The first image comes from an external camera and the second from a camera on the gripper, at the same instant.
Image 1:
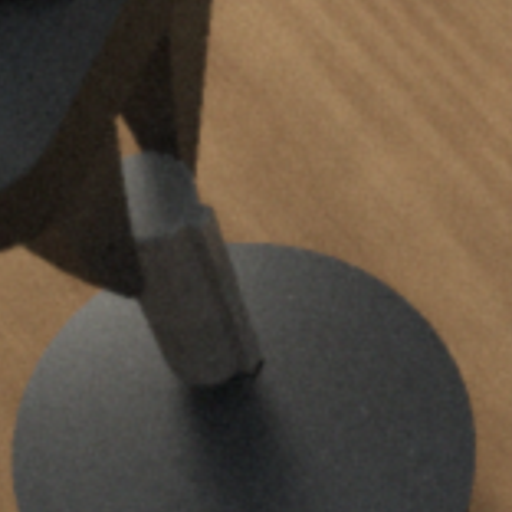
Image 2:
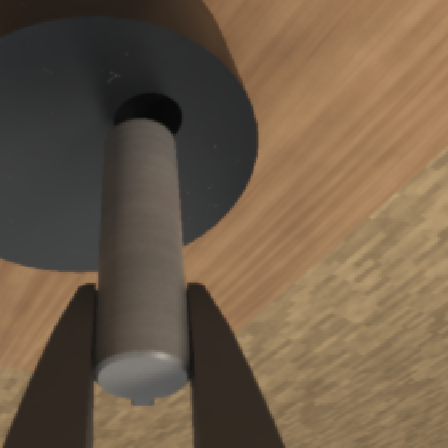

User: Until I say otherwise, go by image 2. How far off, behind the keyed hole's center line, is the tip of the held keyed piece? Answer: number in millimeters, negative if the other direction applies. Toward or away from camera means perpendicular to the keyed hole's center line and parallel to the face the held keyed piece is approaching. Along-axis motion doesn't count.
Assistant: 1.2

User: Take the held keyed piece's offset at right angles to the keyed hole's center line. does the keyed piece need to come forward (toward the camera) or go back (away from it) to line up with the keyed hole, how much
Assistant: forward, 1.2 mm
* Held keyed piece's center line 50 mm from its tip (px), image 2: (141,272)
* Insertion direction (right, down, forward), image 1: [0.02, 0.42, 0.91]
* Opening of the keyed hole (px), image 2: (148,120)
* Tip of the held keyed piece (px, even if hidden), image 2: (139,145)
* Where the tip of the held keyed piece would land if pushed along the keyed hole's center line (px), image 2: (136,125)
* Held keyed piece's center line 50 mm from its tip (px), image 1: (170,258)
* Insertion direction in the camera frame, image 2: [-0.10, -0.83, 0.55]
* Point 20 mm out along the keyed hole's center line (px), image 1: (203,313)
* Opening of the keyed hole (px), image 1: (209,350)
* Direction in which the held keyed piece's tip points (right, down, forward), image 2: [0.00, -0.81, 0.58]
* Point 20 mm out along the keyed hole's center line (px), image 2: (156,163)

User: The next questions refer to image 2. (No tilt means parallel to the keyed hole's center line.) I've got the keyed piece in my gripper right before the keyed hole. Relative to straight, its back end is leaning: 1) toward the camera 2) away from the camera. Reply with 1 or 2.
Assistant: 1

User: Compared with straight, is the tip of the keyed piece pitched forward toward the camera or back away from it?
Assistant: The tip is pitched back away from the camera.
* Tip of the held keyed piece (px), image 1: (206,347)

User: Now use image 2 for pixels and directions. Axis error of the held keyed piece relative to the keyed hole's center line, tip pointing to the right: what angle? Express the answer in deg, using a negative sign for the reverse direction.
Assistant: 5.2

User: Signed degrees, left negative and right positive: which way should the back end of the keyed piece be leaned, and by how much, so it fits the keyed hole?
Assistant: +5.2°
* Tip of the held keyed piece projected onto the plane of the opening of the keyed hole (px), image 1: (209,365)
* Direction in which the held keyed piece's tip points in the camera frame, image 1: [0.10, 0.36, 0.93]

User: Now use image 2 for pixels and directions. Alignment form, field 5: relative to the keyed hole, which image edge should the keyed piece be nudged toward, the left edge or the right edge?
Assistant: Right edge

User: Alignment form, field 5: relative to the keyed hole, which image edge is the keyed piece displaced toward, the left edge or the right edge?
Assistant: Left edge
